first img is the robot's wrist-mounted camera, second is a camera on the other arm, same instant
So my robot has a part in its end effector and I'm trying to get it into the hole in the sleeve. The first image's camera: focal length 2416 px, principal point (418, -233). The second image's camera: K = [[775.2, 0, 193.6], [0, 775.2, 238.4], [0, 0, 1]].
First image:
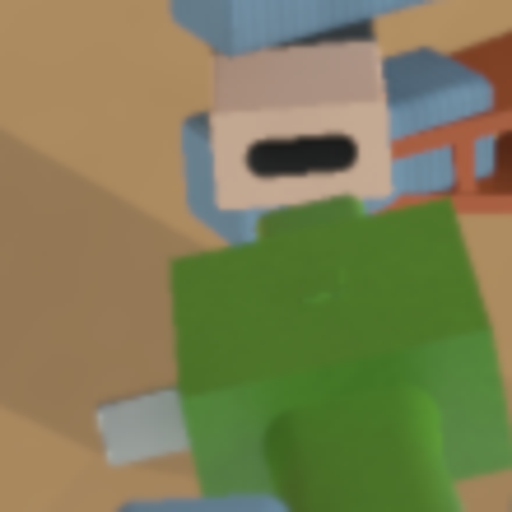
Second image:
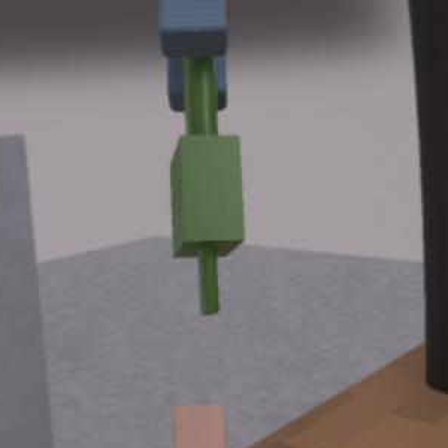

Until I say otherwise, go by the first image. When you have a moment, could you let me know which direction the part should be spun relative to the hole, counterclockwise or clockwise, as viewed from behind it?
Clockwise

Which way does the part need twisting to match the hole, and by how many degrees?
Clockwise, 7°

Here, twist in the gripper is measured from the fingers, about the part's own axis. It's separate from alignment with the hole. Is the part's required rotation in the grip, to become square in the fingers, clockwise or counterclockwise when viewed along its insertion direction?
Clockwise

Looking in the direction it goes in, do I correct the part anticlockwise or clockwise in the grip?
clockwise

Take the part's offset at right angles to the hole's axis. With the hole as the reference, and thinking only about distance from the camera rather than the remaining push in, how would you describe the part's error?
Closer to the camera than the target

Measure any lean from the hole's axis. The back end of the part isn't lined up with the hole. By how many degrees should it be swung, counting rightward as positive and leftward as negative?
-3°
